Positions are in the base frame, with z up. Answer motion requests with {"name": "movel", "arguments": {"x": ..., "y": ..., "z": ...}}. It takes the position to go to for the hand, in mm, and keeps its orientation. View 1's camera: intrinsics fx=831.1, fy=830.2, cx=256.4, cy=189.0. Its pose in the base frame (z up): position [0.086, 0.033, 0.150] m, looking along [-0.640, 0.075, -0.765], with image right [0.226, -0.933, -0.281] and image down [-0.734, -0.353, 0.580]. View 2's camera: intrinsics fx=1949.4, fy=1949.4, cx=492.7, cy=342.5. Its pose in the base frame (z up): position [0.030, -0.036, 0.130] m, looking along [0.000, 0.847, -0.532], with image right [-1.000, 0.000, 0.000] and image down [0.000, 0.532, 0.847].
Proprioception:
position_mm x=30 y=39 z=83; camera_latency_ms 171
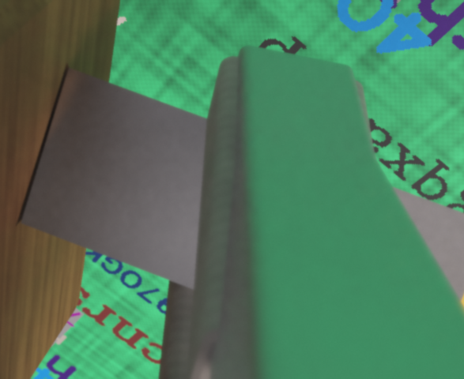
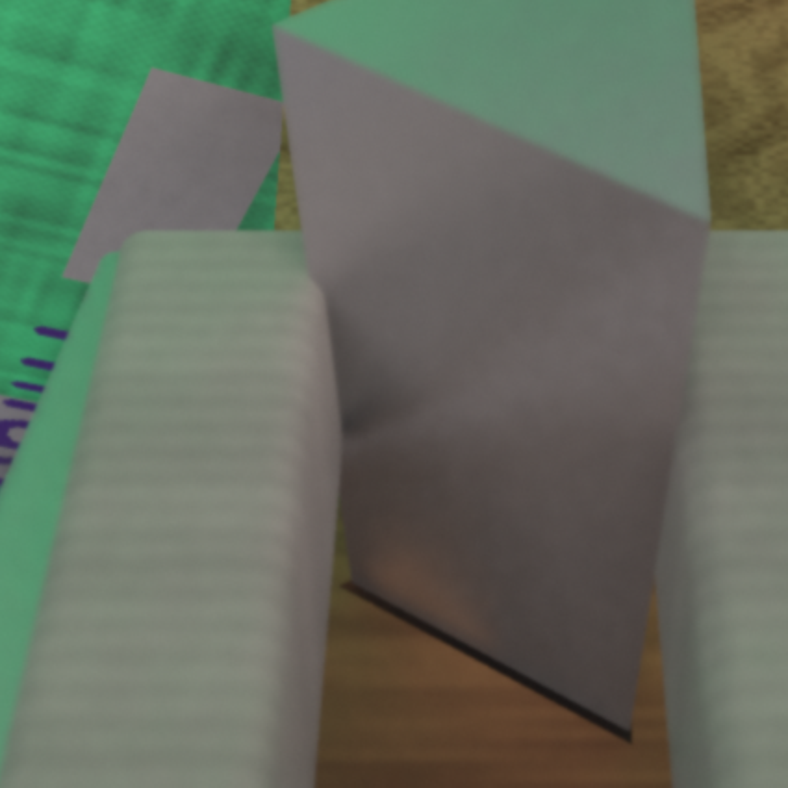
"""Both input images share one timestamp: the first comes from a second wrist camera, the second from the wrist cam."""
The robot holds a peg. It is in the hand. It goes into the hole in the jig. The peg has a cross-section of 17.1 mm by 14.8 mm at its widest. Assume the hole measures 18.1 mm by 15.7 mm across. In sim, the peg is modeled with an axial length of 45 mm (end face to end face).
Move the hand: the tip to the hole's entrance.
{"name": "movel", "arguments": {"x": 30, "y": 39, "z": 83}}
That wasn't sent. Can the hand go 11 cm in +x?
{"name": "movel", "arguments": {"x": 140, "y": 39, "z": 83}}
